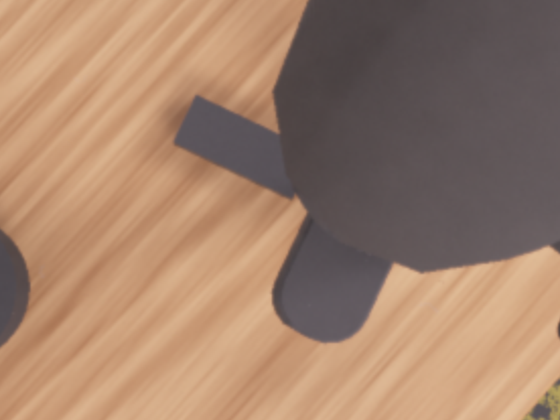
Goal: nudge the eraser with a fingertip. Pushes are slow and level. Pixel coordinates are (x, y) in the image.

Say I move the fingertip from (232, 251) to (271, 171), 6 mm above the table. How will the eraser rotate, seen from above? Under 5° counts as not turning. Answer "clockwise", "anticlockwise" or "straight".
anticlockwise

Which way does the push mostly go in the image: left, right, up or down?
up
